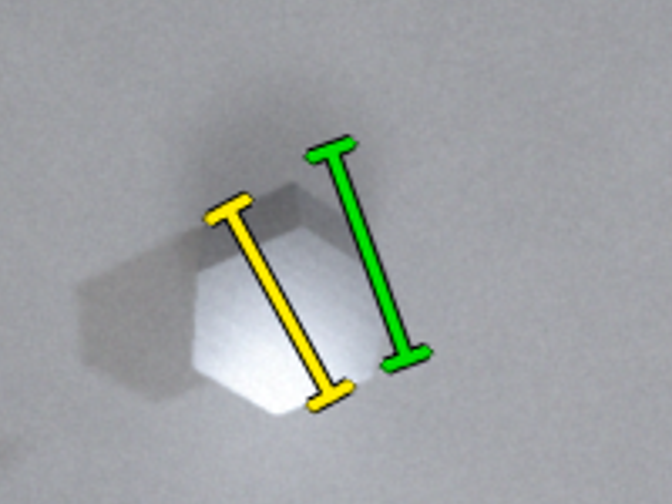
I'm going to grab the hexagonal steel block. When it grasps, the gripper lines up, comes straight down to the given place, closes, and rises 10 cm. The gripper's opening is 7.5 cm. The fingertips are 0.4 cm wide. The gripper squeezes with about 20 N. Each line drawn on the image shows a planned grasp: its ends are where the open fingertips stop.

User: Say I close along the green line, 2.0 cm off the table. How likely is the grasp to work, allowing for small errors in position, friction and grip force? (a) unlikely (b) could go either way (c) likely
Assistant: a
